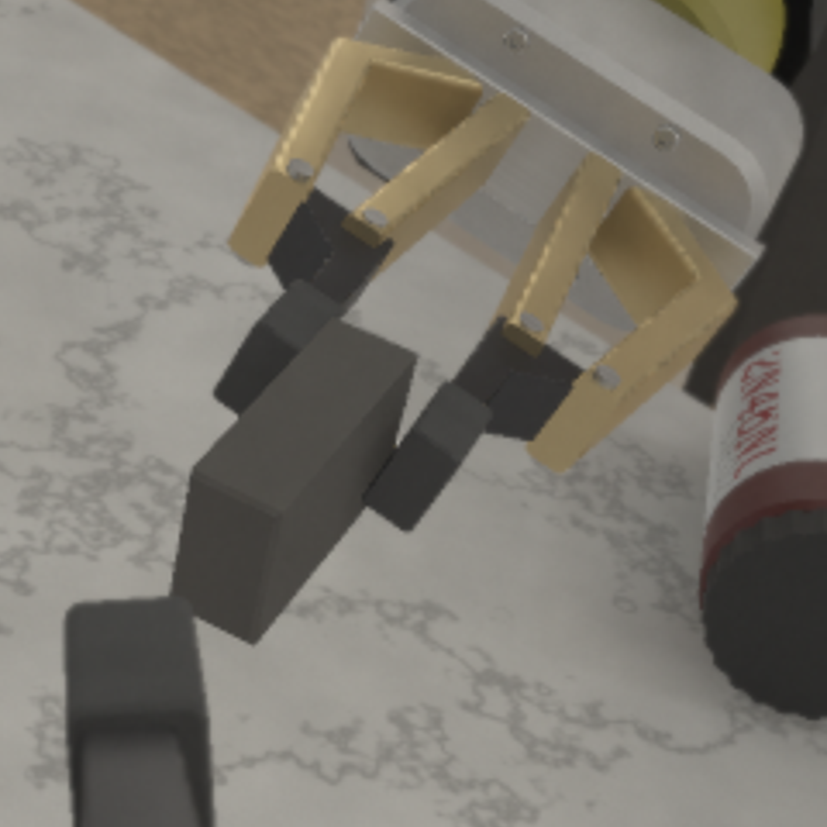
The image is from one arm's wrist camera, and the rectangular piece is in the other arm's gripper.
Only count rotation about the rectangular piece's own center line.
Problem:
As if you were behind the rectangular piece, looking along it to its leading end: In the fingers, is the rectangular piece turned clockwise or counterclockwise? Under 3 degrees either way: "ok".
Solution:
Clockwise

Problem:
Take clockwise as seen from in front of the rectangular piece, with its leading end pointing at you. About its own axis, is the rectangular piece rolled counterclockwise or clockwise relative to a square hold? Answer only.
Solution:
Counterclockwise

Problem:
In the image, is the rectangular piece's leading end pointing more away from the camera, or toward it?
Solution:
Toward

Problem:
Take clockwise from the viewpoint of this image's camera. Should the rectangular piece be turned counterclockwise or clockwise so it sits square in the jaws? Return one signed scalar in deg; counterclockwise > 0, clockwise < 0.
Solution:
-16
